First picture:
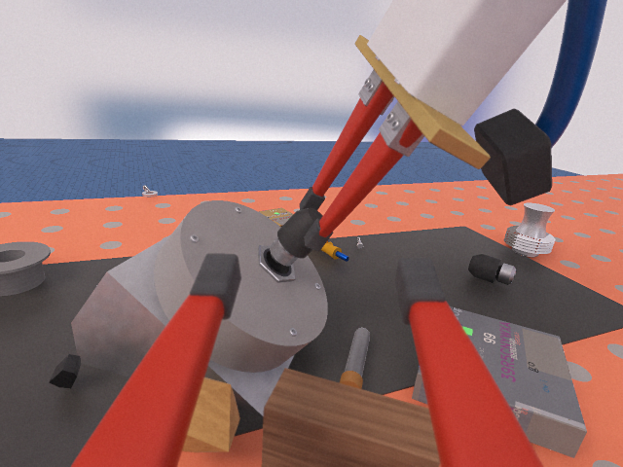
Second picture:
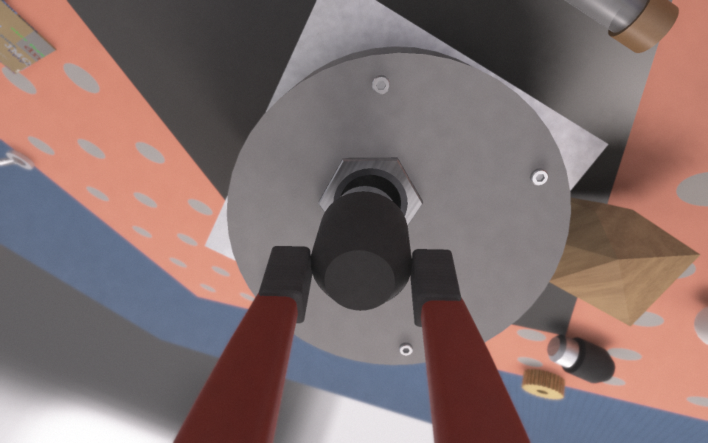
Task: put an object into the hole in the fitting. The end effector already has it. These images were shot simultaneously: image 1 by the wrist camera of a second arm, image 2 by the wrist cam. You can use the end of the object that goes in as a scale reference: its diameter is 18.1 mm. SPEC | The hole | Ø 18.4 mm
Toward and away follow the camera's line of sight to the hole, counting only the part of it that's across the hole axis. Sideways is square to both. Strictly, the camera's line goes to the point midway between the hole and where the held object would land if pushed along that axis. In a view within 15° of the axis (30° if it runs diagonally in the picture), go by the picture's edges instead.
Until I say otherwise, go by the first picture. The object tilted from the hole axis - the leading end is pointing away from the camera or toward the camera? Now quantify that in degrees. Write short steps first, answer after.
If it were straight, the object would be seen about 58° from end-on
It's seen about 59° from end-on
Its tail end leans 59 - 58 = 1° away from the camera, so its leading end points toward the camera
Answer: 1 degree toward

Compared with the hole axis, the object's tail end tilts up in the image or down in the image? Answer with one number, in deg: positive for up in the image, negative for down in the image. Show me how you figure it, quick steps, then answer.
Leading end at (278, 257)
30 mm back along its center line: (309, 226)
If it were straight, that would be at (309, 226)
The difference has a component of 0.4 px up in the image
At about 1.68 px/mm, that's 0.4 / 1.68 = 0.2 mm
Its tail end leans asin(0.2 / 30) = 0° that way
Answer: 0

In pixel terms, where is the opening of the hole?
(277, 262)

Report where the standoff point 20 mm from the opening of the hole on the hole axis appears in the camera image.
(297, 242)

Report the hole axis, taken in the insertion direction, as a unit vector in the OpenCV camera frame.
[-0.65, 0.63, 0.43]

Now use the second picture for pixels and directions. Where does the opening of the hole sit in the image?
(370, 203)

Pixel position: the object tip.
(365, 211)

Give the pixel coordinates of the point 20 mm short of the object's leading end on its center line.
(362, 243)

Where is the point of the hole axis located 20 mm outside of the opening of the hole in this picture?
(369, 233)

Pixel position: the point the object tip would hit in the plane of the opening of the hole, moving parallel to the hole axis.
(365, 208)

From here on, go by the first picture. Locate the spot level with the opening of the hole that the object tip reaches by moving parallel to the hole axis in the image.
(275, 259)

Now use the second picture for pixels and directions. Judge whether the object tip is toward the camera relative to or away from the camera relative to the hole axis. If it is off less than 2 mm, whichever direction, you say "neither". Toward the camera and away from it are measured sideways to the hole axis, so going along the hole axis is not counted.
neither

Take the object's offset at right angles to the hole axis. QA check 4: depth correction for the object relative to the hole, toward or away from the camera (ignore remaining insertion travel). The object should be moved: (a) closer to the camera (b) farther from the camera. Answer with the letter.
a
